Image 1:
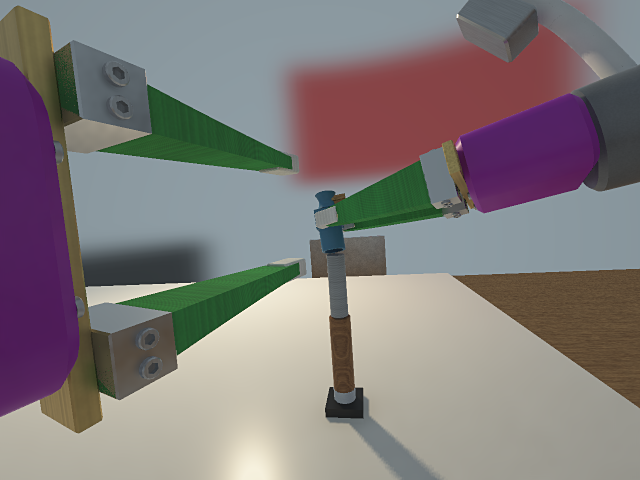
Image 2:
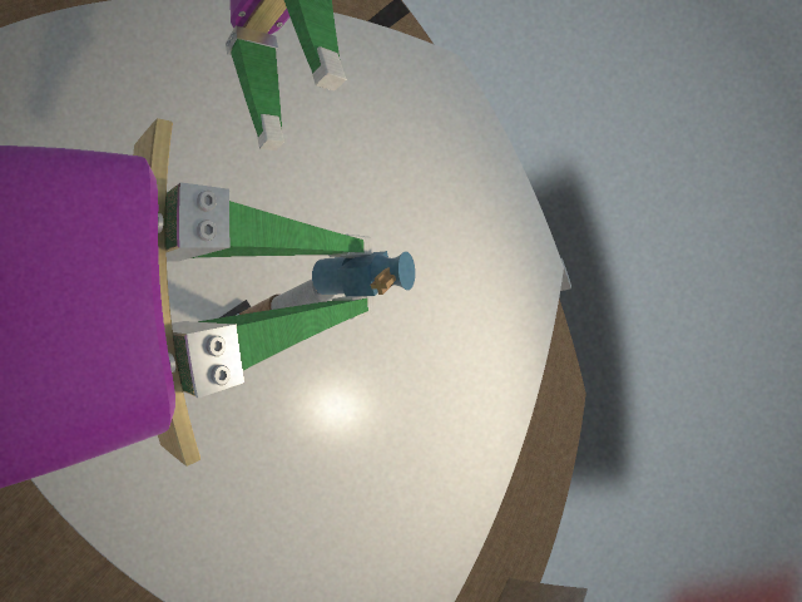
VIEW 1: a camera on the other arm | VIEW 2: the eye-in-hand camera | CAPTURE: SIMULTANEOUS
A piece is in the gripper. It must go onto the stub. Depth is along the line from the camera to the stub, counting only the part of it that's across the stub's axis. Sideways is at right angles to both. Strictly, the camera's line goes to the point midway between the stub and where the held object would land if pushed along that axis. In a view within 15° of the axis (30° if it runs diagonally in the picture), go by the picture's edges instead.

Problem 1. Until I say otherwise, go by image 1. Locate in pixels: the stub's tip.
[335, 253]

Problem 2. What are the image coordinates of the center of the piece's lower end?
[333, 250]

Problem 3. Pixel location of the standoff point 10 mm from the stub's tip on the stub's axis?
[334, 242]

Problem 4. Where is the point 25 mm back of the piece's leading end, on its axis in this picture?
[329, 223]

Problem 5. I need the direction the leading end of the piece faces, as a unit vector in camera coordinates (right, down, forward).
[0.14, 0.96, -0.23]

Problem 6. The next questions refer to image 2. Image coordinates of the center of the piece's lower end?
[323, 276]

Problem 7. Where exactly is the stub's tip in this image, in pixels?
[325, 287]

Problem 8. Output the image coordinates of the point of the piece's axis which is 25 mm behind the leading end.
[359, 274]

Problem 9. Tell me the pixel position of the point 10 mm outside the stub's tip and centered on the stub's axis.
[335, 283]

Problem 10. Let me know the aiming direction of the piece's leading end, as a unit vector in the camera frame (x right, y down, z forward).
[-0.88, 0.02, 0.47]

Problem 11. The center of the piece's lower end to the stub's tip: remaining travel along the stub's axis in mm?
3.2 mm

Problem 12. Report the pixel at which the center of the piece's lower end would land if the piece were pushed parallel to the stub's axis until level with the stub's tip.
[320, 278]

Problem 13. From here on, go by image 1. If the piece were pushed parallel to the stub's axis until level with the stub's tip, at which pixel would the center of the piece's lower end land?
[334, 254]

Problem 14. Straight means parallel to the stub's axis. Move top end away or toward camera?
toward

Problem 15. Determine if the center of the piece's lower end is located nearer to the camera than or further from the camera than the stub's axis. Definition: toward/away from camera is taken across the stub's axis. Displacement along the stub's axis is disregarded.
nearer

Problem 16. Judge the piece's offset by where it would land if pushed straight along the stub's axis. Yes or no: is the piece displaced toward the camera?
Yes

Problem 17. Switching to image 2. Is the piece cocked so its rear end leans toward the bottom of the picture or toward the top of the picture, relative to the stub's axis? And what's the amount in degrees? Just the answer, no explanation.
15° down

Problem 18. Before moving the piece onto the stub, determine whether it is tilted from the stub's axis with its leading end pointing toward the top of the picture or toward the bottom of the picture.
up

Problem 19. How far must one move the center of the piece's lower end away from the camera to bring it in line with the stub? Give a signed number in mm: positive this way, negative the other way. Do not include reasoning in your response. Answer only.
0.6
